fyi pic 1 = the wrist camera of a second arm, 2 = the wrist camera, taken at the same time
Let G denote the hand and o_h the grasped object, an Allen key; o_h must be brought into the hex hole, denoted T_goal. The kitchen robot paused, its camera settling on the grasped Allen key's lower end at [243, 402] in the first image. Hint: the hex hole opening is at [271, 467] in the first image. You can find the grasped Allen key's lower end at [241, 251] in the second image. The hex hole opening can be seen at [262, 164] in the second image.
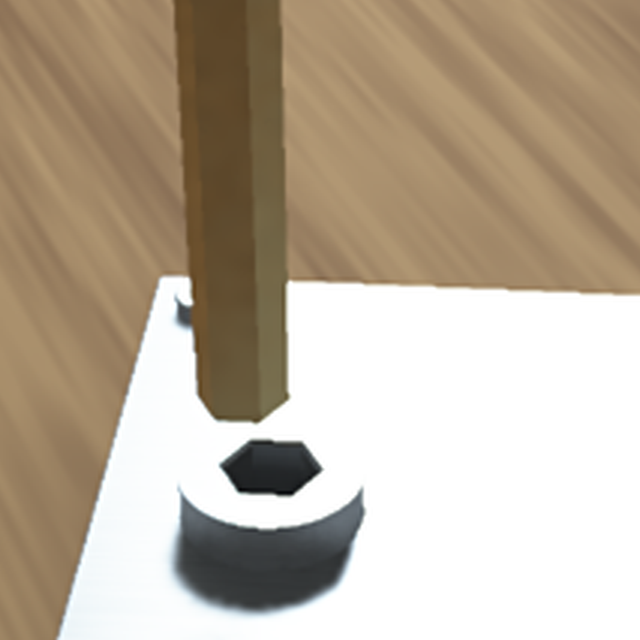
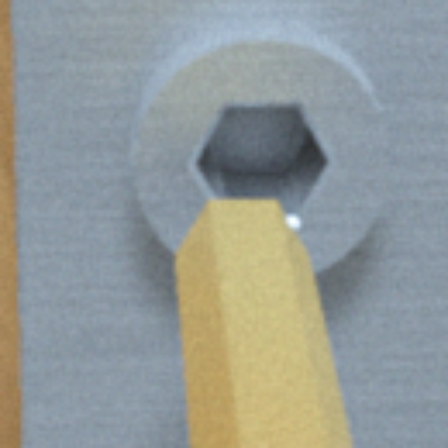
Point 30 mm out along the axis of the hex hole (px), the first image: [261, 168]
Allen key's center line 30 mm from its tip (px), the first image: [230, 84]
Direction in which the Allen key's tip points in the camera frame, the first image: [0.04, 0.75, 0.66]
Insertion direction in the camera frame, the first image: [0.04, 0.75, 0.66]
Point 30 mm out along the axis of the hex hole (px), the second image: [295, 332]
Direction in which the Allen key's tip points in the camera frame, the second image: [0.00, -0.27, 0.96]
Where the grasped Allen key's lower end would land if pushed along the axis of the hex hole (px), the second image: [234, 206]
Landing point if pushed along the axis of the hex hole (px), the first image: [246, 485]
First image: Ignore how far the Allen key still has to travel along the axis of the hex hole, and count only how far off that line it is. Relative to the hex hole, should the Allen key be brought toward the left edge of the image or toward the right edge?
It should be brought toward the right edge.
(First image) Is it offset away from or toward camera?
Toward
